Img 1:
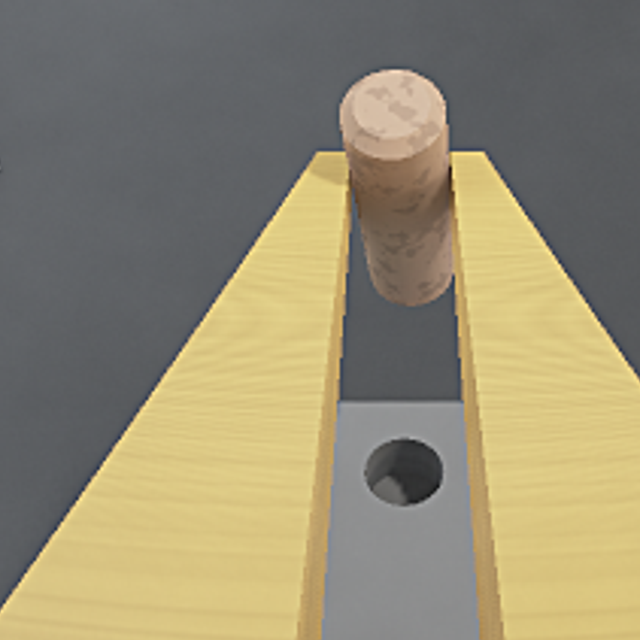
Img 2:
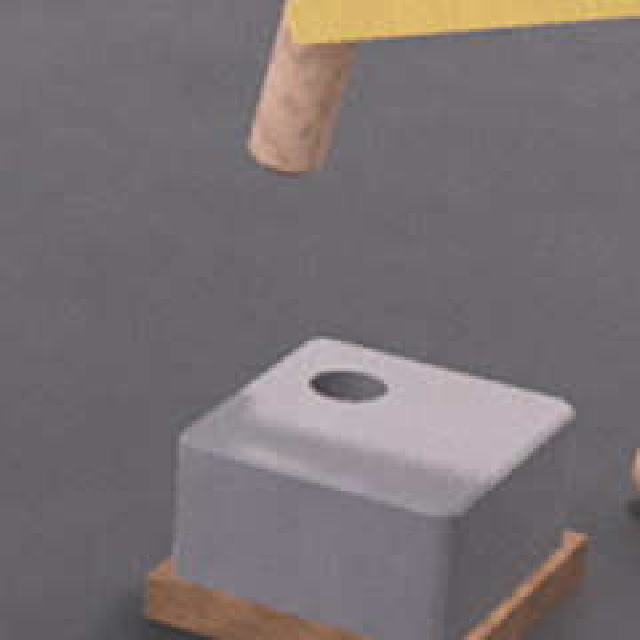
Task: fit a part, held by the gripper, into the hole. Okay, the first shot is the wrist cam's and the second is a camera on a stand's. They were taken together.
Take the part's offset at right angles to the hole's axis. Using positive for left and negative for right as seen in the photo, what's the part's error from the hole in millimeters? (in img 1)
-2 mm

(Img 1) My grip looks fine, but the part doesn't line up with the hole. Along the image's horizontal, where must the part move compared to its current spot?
To the left of it.

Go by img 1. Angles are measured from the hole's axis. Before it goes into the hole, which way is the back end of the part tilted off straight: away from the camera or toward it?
The back end is tilted 13° toward the camera.

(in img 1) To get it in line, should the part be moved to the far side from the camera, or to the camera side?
To the camera side, 17 mm.

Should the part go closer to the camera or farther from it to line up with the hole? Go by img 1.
Closer

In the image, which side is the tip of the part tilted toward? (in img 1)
Right

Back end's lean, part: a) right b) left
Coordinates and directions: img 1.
b

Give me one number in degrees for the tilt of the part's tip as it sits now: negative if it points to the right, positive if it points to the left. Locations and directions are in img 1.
-3°
